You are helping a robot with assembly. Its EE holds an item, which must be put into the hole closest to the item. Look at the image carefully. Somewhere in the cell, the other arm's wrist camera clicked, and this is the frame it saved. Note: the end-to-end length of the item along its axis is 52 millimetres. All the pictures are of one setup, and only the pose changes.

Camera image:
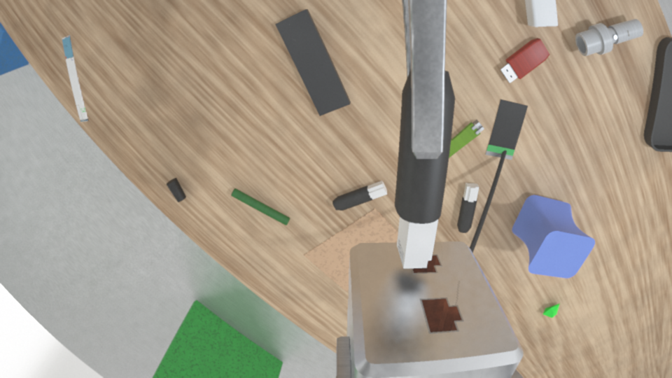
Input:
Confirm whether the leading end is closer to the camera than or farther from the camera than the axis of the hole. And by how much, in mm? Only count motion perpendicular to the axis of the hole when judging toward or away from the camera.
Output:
5.3 mm closer
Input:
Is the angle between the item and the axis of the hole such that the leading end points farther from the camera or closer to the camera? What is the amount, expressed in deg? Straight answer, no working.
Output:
0°
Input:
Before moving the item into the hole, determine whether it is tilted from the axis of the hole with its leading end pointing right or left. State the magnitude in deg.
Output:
0°
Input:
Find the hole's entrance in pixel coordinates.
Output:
(421, 260)
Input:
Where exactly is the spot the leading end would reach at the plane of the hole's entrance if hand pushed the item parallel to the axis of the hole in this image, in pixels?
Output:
(409, 269)
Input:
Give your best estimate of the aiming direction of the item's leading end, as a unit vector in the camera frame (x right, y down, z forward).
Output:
[0.00, 0.91, 0.41]

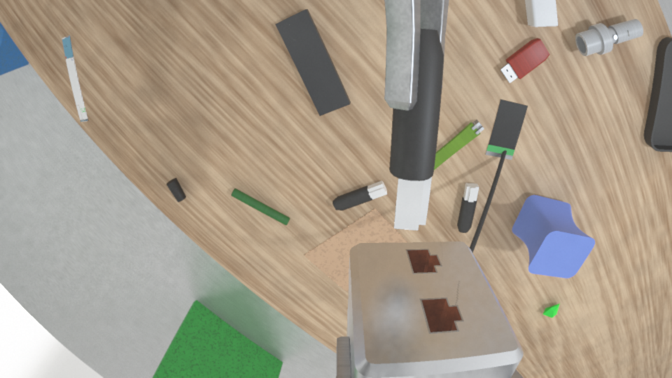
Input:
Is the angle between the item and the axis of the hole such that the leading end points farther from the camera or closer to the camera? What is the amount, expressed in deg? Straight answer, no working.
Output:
0°
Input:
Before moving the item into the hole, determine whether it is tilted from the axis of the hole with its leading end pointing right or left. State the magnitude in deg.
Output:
0°
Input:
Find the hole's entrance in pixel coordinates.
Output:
(421, 260)
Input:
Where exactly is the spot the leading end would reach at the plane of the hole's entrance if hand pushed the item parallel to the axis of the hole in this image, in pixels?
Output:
(401, 259)
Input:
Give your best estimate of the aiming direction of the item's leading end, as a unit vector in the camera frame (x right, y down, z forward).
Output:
[0.00, 0.91, 0.42]

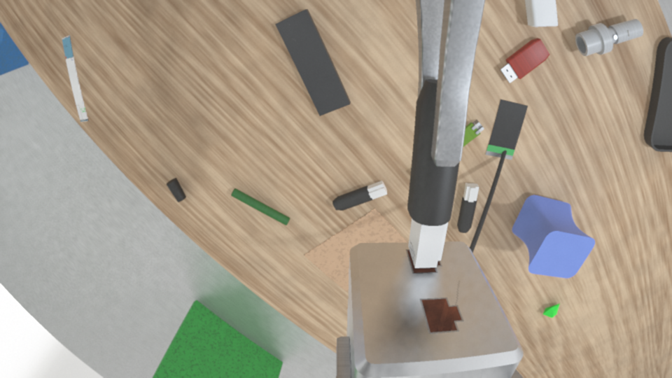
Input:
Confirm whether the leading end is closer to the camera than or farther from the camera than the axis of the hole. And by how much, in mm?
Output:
0.0 mm
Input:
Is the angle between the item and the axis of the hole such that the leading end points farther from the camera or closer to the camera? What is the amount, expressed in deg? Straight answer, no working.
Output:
0°
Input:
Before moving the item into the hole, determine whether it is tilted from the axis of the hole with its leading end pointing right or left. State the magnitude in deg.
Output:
0°
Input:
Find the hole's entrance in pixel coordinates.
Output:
(421, 260)
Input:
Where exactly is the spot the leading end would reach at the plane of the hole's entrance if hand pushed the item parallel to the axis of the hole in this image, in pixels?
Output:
(421, 260)
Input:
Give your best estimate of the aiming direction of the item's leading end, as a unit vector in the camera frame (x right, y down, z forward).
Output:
[0.00, 0.91, 0.42]

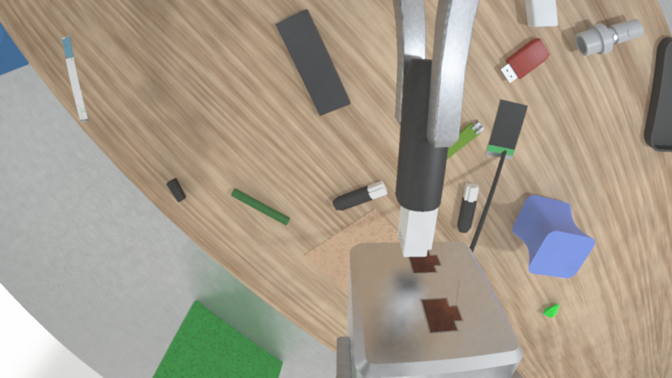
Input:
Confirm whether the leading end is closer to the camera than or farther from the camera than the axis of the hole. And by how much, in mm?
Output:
2.7 mm closer
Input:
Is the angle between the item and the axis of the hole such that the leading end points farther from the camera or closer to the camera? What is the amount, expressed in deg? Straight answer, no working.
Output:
0°
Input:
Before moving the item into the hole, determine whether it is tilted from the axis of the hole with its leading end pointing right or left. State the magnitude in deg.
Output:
0°
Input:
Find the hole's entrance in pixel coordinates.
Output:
(421, 260)
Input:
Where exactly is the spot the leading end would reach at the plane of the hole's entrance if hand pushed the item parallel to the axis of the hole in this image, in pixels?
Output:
(408, 264)
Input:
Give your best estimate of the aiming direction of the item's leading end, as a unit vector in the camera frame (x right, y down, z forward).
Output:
[-0.01, 0.91, 0.42]

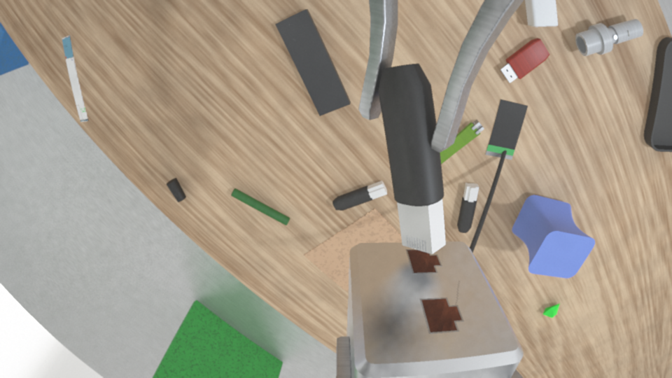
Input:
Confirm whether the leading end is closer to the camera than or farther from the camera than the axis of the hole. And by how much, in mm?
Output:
0.1 mm closer
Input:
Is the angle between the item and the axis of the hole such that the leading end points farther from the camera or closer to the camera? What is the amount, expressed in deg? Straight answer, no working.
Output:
5° closer
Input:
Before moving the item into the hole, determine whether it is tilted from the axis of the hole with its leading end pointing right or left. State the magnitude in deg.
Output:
13° right
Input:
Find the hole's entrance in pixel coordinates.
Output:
(421, 260)
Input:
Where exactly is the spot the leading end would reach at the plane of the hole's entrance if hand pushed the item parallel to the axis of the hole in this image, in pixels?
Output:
(421, 261)
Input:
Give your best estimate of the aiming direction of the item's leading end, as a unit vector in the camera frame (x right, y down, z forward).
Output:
[0.18, 0.95, 0.26]

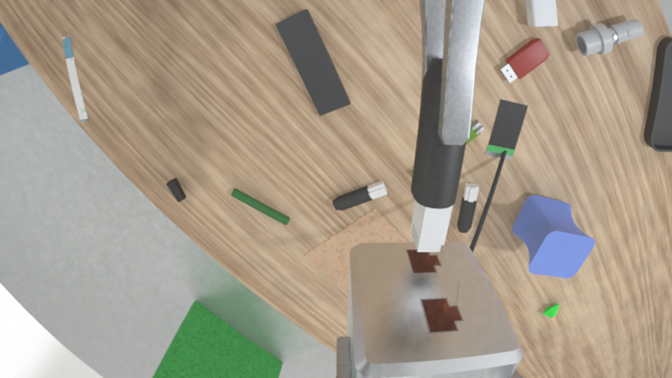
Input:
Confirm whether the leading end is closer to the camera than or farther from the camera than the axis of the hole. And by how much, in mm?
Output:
0.2 mm farther
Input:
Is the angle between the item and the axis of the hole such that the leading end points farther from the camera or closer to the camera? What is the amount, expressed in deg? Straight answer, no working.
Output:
2° farther
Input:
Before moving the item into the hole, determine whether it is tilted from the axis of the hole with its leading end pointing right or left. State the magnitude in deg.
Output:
2° left
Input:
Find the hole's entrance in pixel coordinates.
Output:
(421, 260)
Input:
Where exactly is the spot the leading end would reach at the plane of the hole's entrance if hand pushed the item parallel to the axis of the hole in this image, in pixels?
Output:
(421, 260)
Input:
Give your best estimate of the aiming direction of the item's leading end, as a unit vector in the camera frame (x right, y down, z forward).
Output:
[-0.02, 0.89, 0.45]
